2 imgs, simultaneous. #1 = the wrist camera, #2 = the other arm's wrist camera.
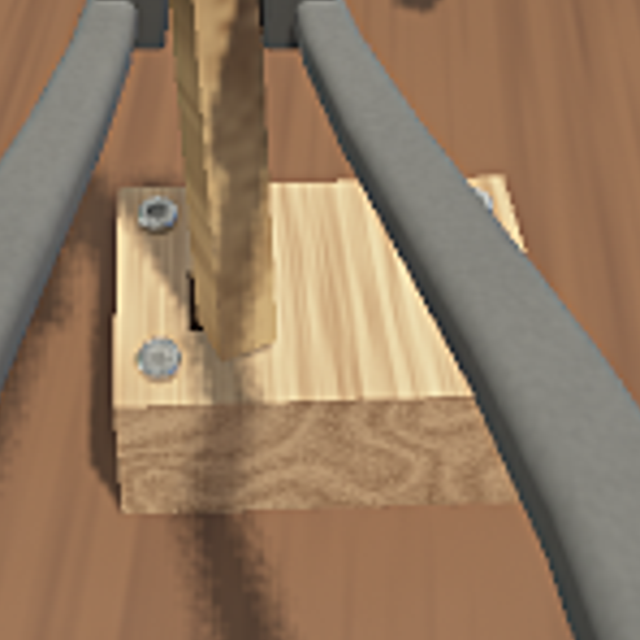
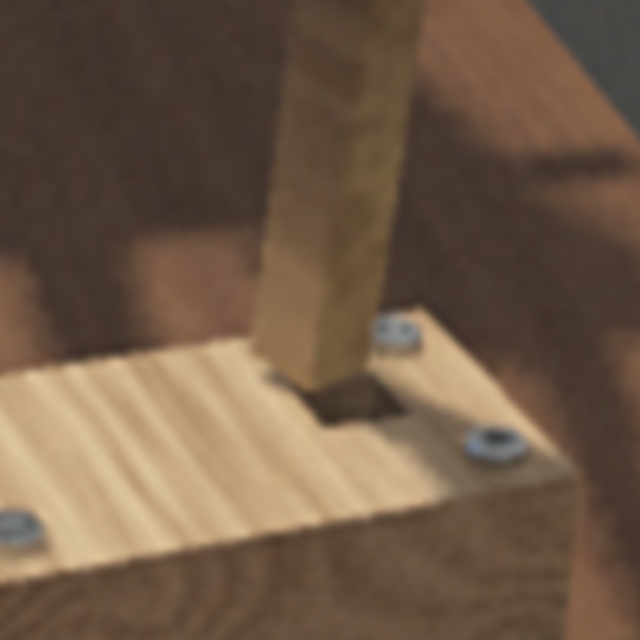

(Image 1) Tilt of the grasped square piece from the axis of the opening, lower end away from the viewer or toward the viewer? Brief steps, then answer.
Lower end at (236, 328)
30 mm back along its center line: (223, 137)
If it were straight, that would be at (237, 160)
The difference has a component of 24.8 px away from the viewer
At about 6.83 px/mm, that's 24.8 / 6.83 = 3.6 mm
Its top leans asin(3.6 / 30) = 7° that way, so its lower end points toward the viewer
Answer: toward

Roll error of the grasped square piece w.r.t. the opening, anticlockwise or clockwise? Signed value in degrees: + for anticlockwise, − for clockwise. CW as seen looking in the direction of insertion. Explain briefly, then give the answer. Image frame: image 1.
Across its lower end, its midline runs from (208, 339) to (264, 318)
Matched to the opening, that would run from (206, 330) to (267, 327)
So it's rolled about 21° anticlockwise
Answer: 21

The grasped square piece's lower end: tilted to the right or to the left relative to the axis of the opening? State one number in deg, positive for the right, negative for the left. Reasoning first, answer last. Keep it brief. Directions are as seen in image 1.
Lower end at (236, 328)
30 mm back along its center line: (223, 137)
If it were straight, that would be at (237, 160)
The difference has a component of 14.4 px to the left
At about 8.91 px/mm, that's 14.4 / 8.91 = 1.6 mm
Its top leans asin(1.6 / 30) = 3° that way, so its lower end points to the right
Answer: 3

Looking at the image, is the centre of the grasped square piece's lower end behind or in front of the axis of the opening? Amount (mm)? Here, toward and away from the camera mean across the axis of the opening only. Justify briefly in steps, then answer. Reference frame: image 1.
Image 1: lower end at (236, 328), opening at (221, 300)
Image 2: lower end at (309, 360), opening at (349, 400)
Let g be the gap along the axis, d the offset away from image 1's camera, and s the offset to the right in image 1
s ≈ 1.9 mm
In image 1 it looks -3.3 mm out along the axis: 0.59 g + 0.81 d - 0.01 s = -3.3
In image 2 it looks 3.4 mm out along the axis: 0.88 g - 0.44 d - 0.17 s = 3.4
Solving: g = 1.6 mm, d = -5.2 mm
Answer: in front, 5.2 mm

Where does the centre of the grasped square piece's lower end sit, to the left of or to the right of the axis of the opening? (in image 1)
right

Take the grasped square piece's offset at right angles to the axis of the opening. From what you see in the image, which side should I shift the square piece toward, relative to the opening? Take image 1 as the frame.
The left
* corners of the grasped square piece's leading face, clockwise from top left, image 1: (196, 317), (251, 297), (277, 340), (221, 362)
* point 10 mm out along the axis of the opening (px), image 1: (221, 249)
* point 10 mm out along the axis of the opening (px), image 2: (353, 297)
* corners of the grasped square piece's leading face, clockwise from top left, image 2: (250, 353), (311, 328), (368, 367), (308, 393)
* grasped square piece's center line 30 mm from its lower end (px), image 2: (353, 52)
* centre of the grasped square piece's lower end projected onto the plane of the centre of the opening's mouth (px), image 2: (309, 376)
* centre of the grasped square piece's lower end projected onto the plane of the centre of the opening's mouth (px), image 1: (236, 337)

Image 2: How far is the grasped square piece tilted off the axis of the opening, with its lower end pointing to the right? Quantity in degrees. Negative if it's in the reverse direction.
-5

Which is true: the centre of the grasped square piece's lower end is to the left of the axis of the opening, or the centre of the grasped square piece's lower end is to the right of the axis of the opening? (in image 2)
left

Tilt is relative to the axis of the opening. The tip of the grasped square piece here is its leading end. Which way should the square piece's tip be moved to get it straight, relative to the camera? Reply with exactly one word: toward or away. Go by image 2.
toward
